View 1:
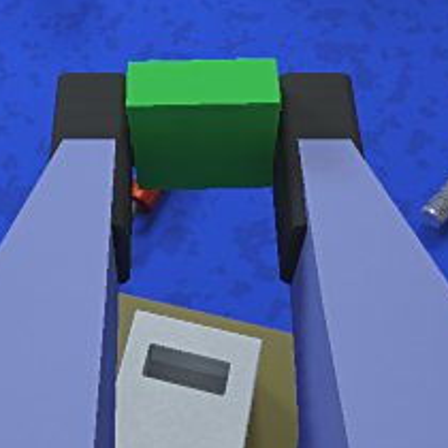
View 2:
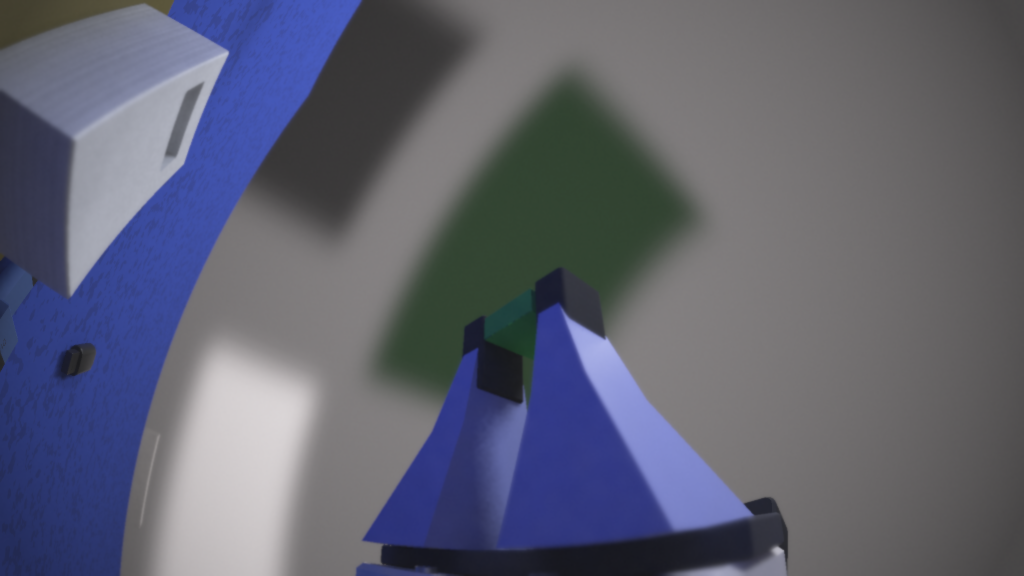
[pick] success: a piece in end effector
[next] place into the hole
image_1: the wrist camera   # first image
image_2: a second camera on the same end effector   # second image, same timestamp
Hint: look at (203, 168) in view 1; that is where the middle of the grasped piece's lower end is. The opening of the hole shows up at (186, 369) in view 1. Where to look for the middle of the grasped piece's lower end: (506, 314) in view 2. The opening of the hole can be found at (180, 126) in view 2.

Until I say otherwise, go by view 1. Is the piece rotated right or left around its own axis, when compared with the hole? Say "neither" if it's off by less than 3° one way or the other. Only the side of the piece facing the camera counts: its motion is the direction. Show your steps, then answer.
Across its leading end, its midline runs from (138, 169) to (269, 166)
Matched to the hole, that would run from (140, 156) to (269, 180)
So it's rolled about 14° right
Answer: right
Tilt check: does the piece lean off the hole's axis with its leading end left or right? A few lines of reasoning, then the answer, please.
Leading end at (203, 168)
20 mm back along its center line: (202, 82)
If it were straight, that would be at (209, 83)
The difference has a component of 6.4 px left
At about 8.19 px/mm, that's 6.4 / 8.19 = 0.8 mm
Its tail end leans asin(0.8 / 20) = 2° that way, so its leading end points right
Answer: right
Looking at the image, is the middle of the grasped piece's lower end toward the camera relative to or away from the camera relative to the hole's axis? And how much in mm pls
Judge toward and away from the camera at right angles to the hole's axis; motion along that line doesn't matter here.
0.2 mm toward
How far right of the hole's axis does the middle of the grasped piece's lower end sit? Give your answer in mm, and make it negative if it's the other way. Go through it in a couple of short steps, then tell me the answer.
Leading end at (203, 168), hole at (186, 369)
Gap along the axis ≈ 89.0 mm
Pushed straight in, it lands at (191, 370)
Its miss has a component of 4.8 px right
Scale that way ≈ 4.42 px/mm
Offset = 4.8 / 4.42 = 1.1 mm
Answer: 1.1
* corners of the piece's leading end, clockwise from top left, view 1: (138, 148), (267, 145), (271, 188), (137, 191)
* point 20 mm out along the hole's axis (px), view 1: (187, 338)
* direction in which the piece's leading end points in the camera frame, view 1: [0.04, 0.62, 0.78]
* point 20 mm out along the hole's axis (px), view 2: (256, 171)
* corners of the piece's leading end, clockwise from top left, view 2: (484, 318), (530, 287), (531, 310), (483, 340)
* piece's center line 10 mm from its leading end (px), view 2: (533, 328)
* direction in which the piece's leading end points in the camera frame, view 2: [-0.75, -0.40, -0.53]
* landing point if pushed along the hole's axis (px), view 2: (178, 131)
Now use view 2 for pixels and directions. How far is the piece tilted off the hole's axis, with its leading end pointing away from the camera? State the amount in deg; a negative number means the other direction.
1
